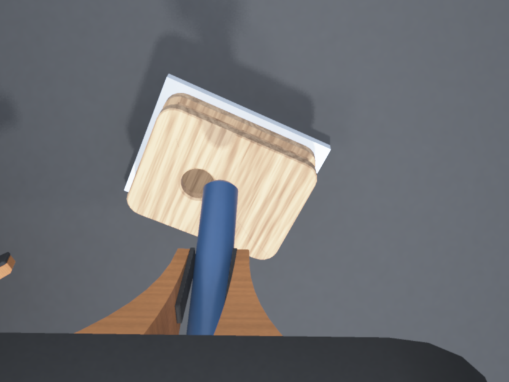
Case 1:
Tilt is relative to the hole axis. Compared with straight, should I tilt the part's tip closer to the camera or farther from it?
Farther from the camera.
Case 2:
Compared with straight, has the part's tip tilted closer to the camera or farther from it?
Closer to the camera.
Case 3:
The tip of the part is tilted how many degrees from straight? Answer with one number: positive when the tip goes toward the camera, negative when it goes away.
+28°
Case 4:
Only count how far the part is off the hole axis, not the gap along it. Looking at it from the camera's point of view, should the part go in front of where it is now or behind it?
behind
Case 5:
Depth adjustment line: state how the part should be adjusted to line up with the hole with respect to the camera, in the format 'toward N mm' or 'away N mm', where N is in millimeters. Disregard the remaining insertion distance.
away 7.9 mm
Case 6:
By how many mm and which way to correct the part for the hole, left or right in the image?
6.4 mm left
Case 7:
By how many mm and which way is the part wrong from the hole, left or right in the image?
6.4 mm right
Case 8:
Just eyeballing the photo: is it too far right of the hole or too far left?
It's too far right.
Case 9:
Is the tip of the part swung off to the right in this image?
No.
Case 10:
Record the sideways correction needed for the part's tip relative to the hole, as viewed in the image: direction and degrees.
Right, 7°
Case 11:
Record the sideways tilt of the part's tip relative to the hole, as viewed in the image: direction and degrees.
Left, 7°
